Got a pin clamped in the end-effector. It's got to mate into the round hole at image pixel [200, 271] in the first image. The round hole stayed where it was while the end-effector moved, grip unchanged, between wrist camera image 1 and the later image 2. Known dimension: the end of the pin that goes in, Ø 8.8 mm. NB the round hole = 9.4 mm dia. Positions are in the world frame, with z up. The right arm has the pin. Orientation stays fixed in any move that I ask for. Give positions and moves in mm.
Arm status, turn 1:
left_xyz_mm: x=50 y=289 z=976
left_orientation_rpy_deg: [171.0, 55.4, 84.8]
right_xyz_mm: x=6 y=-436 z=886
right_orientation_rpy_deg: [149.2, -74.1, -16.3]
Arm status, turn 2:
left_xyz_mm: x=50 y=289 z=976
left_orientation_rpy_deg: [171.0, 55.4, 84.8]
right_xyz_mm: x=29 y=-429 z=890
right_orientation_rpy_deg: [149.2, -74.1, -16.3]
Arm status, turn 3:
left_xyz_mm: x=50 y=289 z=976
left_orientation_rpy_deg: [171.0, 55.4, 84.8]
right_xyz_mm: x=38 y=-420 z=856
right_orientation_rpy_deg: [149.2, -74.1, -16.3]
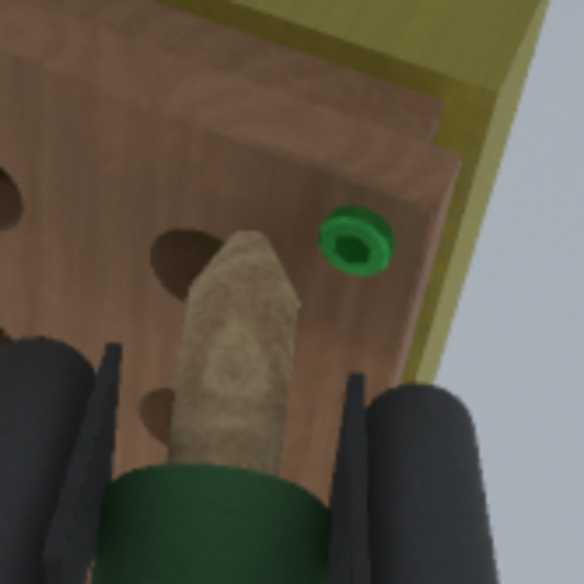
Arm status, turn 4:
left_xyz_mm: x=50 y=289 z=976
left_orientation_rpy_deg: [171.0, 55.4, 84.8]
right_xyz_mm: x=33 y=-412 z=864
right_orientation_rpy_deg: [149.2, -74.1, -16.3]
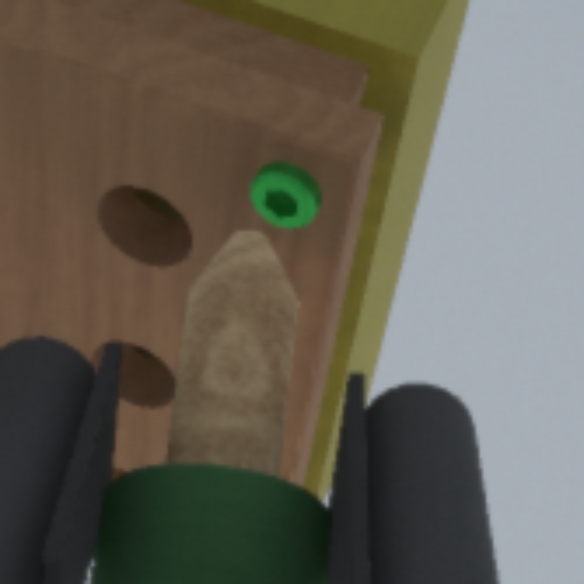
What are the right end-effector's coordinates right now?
x=33 y=-412 z=864
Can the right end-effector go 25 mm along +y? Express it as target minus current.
x=0 y=25 z=0
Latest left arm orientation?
[171.0, 55.4, 84.8]
